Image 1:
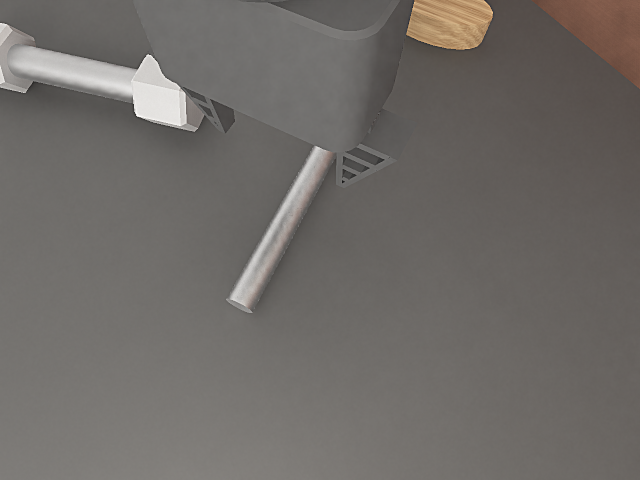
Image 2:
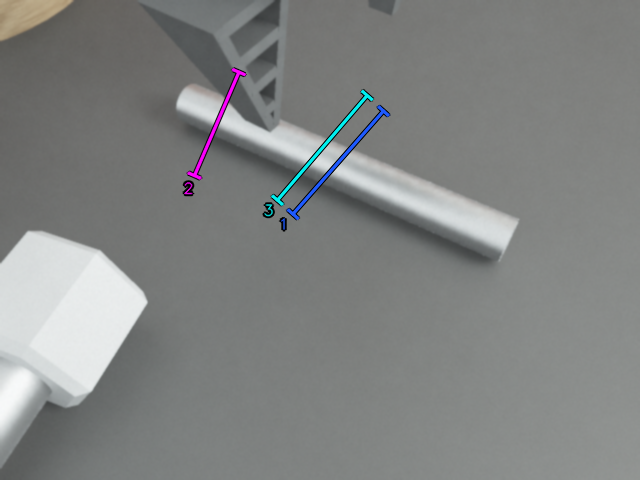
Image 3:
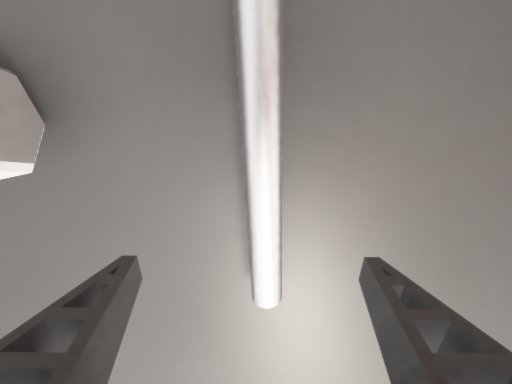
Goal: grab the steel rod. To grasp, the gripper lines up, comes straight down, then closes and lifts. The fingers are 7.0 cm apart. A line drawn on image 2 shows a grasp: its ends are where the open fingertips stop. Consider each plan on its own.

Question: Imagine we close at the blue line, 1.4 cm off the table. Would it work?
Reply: No.

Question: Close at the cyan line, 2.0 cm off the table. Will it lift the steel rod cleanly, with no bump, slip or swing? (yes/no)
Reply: no

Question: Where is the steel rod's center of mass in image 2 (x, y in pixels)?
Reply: (334, 165)
